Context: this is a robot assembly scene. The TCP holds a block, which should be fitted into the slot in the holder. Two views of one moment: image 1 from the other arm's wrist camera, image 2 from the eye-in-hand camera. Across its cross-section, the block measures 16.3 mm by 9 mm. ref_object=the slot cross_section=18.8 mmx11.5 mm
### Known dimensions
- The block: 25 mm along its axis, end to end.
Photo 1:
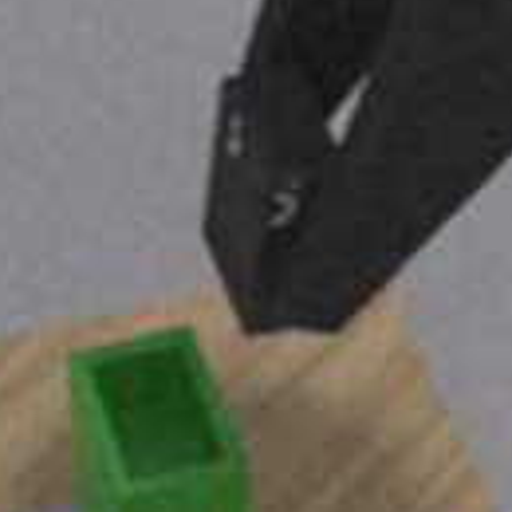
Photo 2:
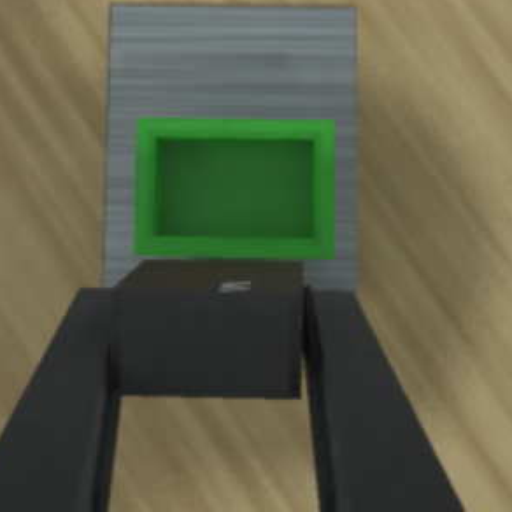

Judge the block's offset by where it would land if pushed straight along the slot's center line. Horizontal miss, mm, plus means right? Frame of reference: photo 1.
12.0 mm
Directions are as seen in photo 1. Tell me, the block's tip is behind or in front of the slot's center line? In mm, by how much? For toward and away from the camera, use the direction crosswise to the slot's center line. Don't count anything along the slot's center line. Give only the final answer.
3.0 mm behind
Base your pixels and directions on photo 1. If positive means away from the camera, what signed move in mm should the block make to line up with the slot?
-3.0 mm
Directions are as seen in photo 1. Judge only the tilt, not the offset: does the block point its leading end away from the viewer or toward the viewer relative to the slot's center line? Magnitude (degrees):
1° away
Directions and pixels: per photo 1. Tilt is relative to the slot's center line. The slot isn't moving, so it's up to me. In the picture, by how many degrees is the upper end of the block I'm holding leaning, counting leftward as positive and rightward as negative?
-6°
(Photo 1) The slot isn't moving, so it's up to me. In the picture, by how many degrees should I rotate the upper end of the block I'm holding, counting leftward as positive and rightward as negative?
6°
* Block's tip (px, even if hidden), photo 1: (258, 284)
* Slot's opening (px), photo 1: (155, 405)
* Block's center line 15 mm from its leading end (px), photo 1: (274, 187)
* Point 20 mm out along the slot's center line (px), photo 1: (151, 288)
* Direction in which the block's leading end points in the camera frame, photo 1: [-0.09, 0.52, 0.85]
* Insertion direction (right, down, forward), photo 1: [0.01, 0.53, 0.85]
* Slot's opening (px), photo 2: (234, 187)
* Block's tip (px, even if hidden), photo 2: (223, 303)
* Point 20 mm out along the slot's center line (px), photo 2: (231, 181)
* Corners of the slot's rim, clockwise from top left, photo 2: (155, 136), (315, 138), (315, 238), (152, 236)
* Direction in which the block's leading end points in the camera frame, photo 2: [0.08, 0.09, 0.99]
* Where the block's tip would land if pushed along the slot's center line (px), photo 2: (227, 295)
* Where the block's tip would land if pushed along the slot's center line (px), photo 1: (256, 386)
